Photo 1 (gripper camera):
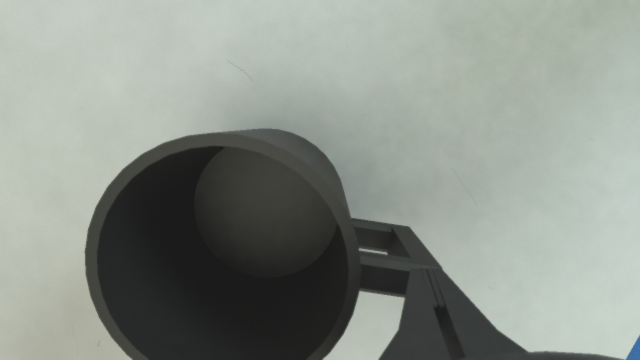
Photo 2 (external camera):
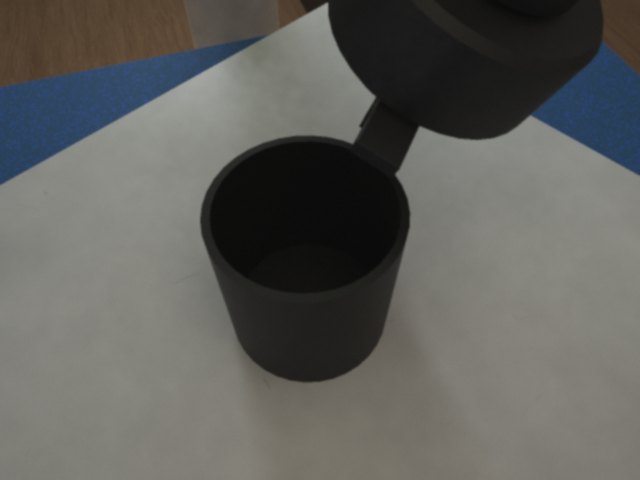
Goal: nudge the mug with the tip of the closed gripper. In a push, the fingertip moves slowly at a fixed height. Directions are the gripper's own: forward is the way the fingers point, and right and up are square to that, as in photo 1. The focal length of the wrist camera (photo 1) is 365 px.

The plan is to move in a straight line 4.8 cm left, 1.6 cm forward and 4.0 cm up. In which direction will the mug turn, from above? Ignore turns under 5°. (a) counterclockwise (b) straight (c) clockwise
a
